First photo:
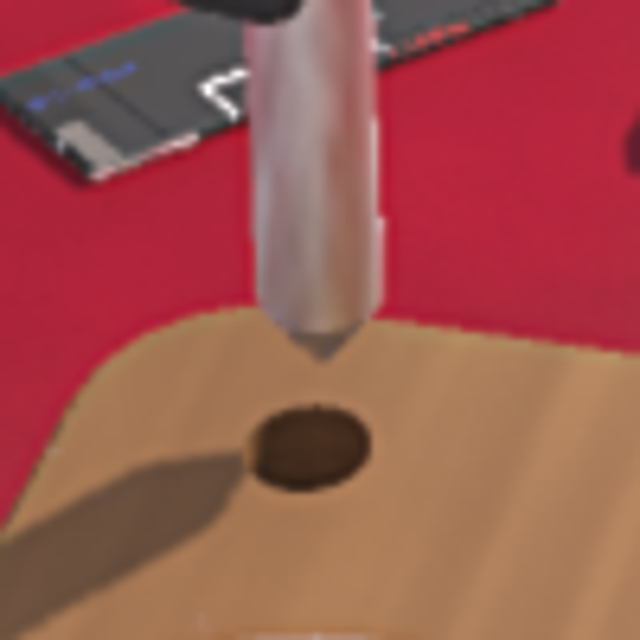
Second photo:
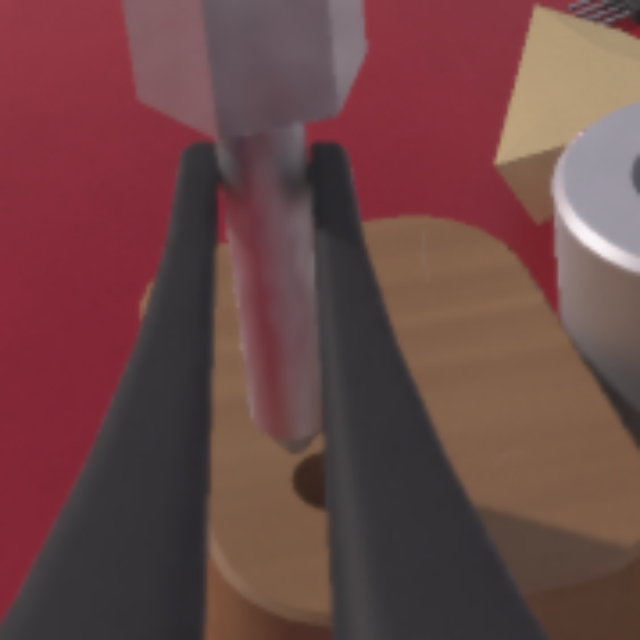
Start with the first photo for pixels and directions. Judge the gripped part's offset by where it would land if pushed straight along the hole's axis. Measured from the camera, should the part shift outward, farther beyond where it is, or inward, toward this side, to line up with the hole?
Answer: Inward

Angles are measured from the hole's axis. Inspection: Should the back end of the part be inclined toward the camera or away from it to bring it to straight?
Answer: The back end should be inclined 4° toward the camera.

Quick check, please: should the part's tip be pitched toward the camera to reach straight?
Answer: No

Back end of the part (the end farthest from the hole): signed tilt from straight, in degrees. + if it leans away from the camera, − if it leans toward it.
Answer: 4°

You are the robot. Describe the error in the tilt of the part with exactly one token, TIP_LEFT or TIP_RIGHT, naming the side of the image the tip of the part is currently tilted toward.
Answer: TIP_LEFT

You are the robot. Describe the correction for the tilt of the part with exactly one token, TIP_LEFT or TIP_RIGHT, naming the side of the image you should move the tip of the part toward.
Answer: TIP_RIGHT

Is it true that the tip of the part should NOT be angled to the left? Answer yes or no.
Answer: yes

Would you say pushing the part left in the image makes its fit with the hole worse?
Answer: No

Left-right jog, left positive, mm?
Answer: 1.6 mm

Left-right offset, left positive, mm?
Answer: -1.6 mm
